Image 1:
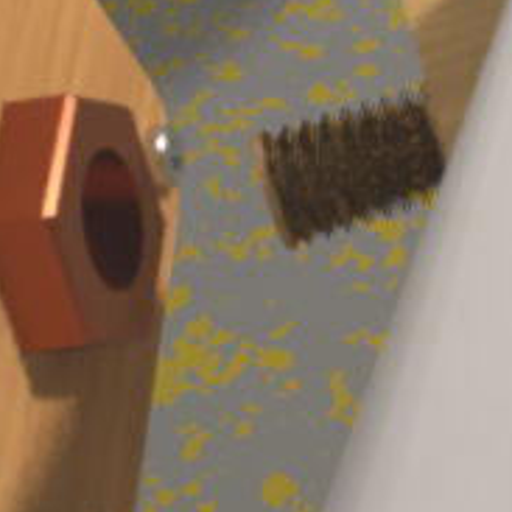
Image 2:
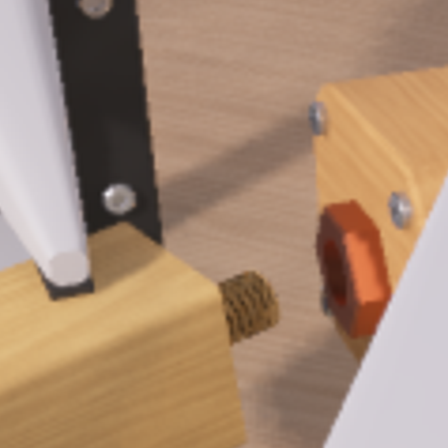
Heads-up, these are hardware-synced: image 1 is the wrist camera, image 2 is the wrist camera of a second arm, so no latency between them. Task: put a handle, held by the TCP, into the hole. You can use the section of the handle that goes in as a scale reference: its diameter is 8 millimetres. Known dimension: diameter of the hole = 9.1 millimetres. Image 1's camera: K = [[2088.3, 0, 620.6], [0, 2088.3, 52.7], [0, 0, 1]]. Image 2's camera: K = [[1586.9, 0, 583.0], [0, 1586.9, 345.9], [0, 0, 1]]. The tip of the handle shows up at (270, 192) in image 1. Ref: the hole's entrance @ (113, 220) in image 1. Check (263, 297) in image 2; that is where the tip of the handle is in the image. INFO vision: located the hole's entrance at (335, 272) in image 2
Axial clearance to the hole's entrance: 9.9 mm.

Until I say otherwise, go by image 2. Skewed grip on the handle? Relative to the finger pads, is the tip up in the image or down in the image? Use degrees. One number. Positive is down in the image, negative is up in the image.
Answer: -4
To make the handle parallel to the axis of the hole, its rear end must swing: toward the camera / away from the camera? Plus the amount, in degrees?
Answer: away, 12°
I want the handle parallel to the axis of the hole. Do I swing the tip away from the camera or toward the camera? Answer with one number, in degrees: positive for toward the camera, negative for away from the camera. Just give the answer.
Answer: 12
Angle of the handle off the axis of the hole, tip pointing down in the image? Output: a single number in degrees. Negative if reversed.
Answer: -12
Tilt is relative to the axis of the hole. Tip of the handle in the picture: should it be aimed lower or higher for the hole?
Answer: lower
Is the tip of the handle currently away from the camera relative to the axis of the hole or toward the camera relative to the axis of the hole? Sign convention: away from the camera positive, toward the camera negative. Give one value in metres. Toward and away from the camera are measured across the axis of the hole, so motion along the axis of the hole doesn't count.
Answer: -0.0006
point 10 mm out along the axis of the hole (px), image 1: (265, 200)
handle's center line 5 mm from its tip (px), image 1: (348, 168)
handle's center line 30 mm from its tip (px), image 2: (44, 394)
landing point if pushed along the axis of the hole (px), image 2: (338, 283)
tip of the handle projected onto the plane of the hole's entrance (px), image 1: (122, 211)
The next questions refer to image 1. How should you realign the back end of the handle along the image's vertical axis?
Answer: Tilt it down
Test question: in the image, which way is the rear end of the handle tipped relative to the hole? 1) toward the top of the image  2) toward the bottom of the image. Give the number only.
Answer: 1
